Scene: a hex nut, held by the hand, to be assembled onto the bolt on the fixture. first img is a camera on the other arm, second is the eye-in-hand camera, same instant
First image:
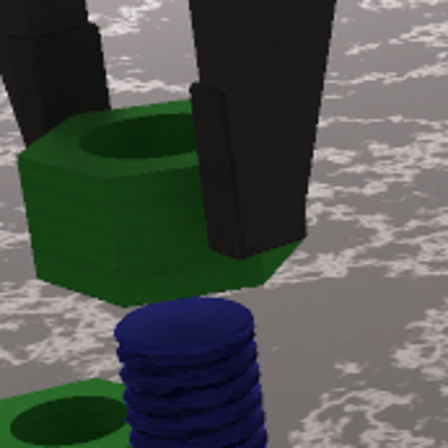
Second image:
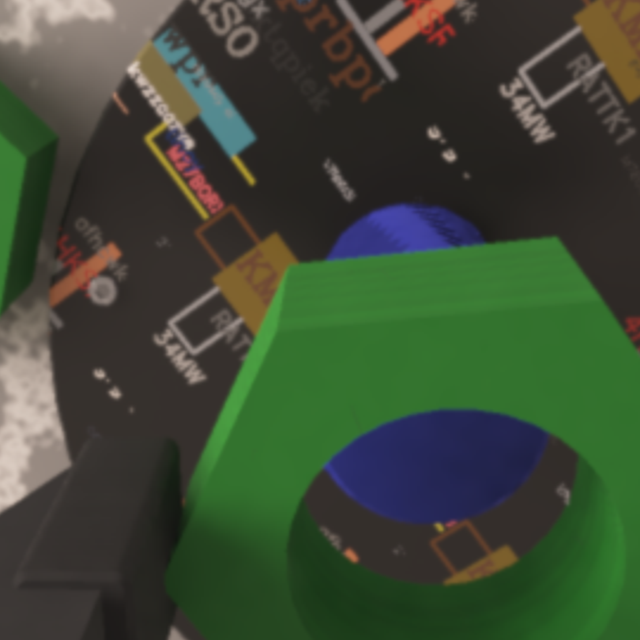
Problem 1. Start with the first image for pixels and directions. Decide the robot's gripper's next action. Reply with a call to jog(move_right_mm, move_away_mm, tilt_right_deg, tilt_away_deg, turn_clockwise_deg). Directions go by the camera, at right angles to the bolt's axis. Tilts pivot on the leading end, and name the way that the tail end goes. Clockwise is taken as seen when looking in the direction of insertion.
jog(0.2, -0.2, 0, 0, 0)
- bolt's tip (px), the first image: (183, 320)
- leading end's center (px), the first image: (174, 258)
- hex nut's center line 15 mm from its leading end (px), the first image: (161, 168)
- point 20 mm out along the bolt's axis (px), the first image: (167, 203)
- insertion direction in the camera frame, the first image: [0.07, 0.87, 0.48]
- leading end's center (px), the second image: (435, 461)
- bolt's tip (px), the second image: (431, 419)
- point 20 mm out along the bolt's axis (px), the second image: (446, 504)
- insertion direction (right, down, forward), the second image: [0.12, -0.35, 0.93]
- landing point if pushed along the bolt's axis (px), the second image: (428, 419)
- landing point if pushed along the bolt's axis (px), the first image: (182, 319)
